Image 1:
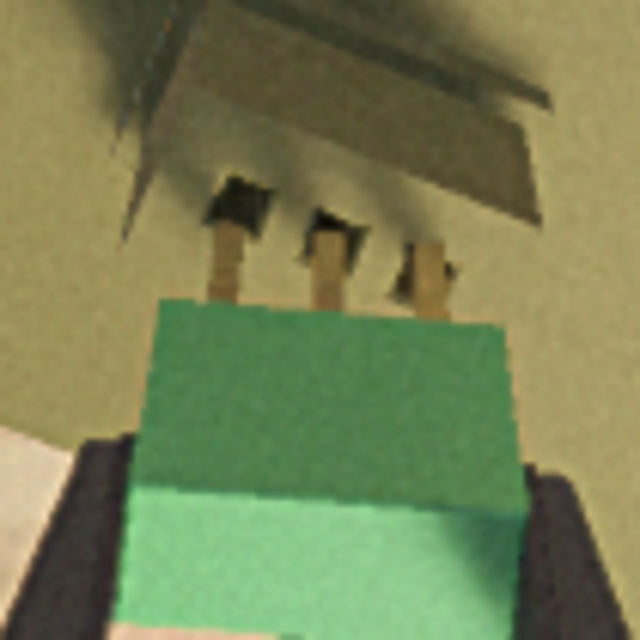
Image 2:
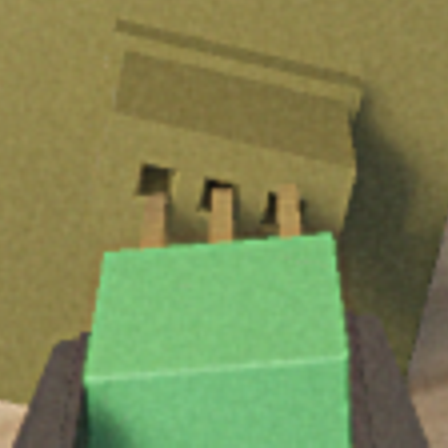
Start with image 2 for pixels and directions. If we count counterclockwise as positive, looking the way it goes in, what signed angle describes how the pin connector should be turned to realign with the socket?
-17°
